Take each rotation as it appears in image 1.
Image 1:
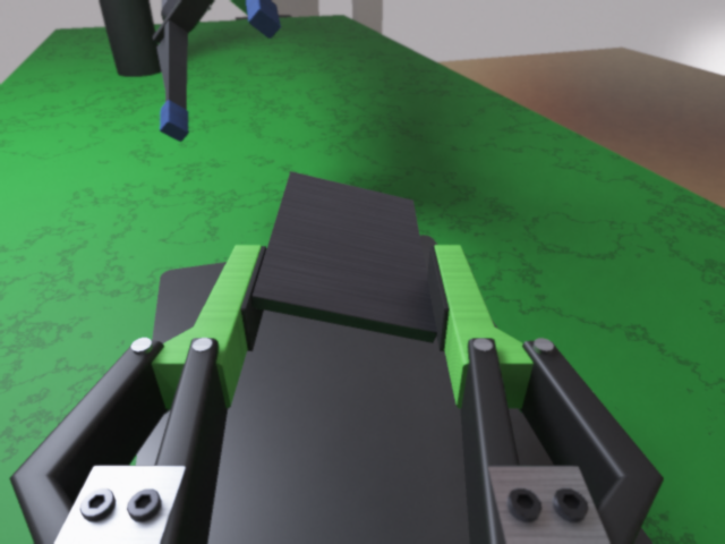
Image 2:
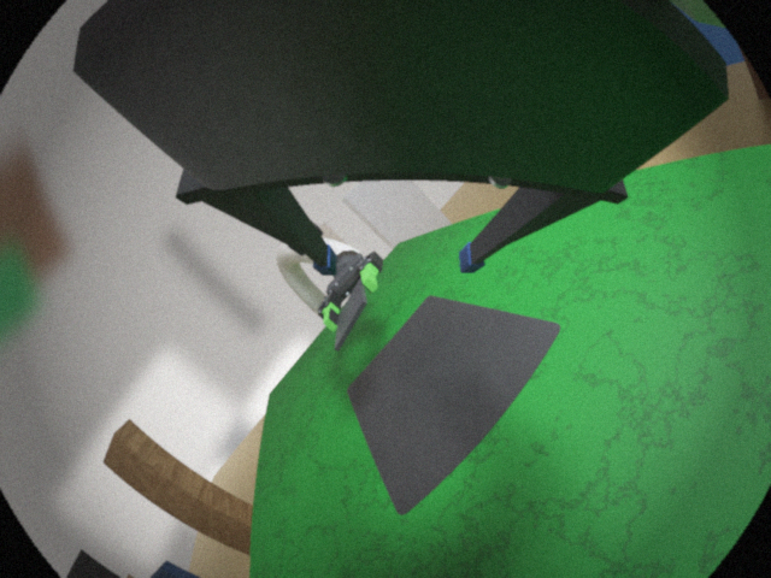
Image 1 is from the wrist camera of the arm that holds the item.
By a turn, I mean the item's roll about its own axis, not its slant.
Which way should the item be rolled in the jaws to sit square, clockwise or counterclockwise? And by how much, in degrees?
Counterclockwise, 15°
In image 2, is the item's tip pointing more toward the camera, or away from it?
Toward
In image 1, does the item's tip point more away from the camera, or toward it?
Away
